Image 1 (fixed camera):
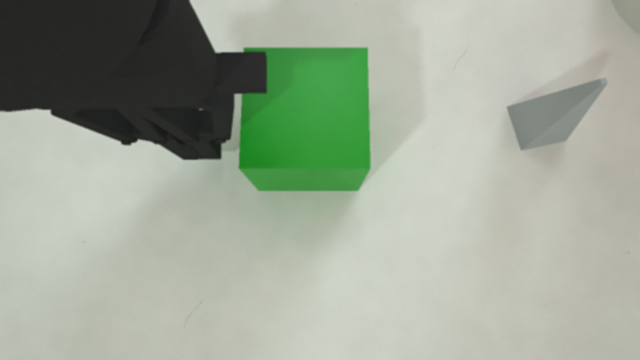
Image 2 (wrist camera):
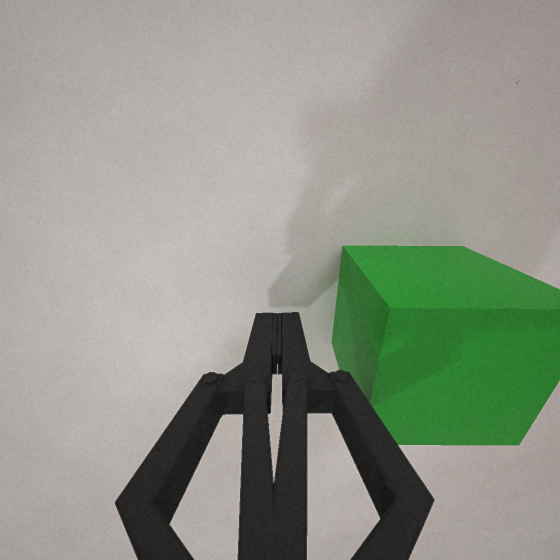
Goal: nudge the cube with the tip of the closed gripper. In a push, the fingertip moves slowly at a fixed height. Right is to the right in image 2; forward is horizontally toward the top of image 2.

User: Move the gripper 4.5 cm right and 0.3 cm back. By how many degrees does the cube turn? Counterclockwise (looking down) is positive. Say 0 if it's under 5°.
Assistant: 13

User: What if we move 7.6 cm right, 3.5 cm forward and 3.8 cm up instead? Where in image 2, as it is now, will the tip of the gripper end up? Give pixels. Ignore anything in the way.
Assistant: [515, 296]

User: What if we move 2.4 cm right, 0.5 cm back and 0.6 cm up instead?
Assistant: [325, 336]

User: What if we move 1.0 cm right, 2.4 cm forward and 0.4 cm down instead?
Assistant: [299, 275]

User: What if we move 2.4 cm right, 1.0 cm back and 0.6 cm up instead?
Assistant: [324, 344]

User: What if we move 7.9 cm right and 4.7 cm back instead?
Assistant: [412, 388]
